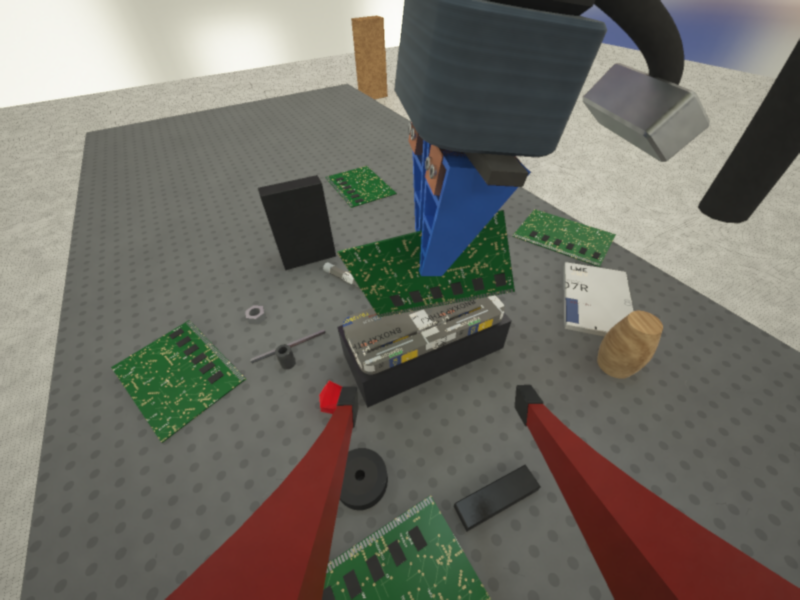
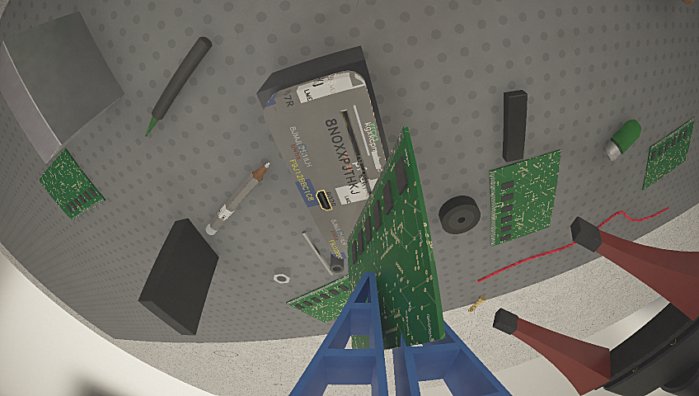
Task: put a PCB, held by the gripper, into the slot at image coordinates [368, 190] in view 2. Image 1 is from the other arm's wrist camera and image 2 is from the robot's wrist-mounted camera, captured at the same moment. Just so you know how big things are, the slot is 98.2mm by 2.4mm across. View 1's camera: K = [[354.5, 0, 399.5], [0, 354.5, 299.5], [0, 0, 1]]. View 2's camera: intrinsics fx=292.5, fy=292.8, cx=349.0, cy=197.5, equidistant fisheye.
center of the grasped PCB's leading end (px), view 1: (443, 304)
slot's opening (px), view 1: (426, 328)
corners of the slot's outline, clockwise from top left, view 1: (366, 350), (479, 306), (481, 308), (367, 352)
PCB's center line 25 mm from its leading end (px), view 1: (434, 282)
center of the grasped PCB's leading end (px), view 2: (369, 199)
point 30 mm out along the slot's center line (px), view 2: (372, 230)
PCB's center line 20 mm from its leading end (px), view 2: (372, 237)
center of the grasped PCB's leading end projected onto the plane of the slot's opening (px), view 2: (366, 173)
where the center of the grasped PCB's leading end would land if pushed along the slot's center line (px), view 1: (441, 324)
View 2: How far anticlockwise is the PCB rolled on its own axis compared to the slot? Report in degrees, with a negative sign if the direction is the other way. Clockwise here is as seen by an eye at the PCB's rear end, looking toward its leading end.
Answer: -27
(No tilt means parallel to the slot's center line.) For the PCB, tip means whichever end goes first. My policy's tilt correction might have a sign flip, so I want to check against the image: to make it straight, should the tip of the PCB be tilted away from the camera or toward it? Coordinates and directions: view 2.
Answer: The tip should be tilted away from the camera.
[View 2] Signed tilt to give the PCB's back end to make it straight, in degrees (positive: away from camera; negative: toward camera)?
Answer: -18°
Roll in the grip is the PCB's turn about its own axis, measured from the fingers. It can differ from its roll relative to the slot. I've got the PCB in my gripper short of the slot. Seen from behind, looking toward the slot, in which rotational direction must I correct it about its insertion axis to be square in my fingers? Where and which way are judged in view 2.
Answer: Counter-clockwise
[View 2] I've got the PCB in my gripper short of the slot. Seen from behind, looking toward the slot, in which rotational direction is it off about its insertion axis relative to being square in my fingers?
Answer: Clockwise
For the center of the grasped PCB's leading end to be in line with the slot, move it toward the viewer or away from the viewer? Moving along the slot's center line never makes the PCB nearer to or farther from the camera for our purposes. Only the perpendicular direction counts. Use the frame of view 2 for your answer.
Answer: away
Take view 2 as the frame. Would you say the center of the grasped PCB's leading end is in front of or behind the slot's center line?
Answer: in front
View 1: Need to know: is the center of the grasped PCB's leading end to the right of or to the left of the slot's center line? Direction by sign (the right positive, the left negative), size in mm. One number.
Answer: +11.0
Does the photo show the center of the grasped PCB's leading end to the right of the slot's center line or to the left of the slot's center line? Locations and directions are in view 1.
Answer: right
